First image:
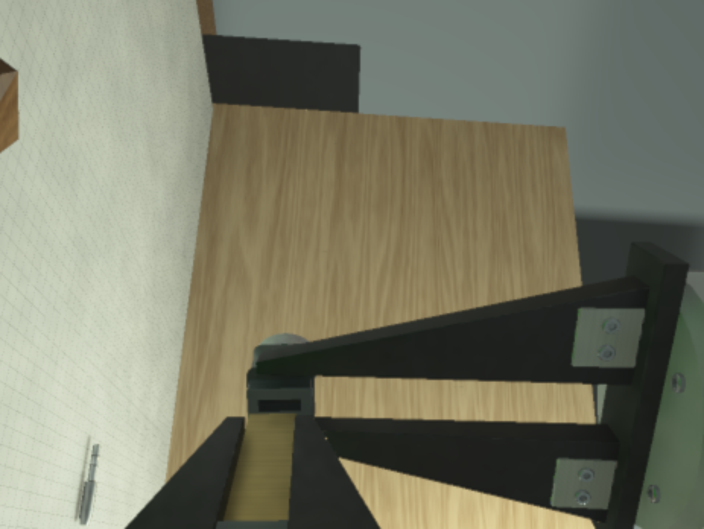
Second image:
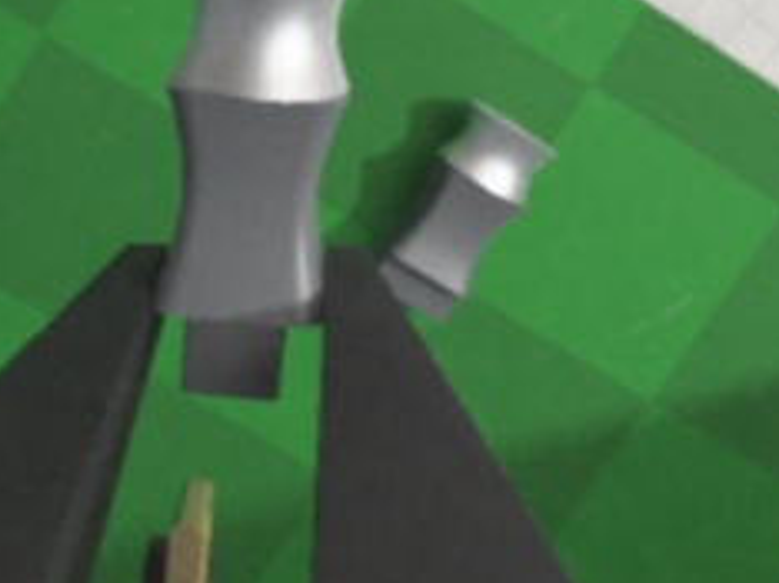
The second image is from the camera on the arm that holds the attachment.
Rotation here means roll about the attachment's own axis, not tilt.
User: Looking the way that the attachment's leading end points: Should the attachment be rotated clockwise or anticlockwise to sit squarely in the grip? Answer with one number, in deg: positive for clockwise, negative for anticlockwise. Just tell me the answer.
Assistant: 0
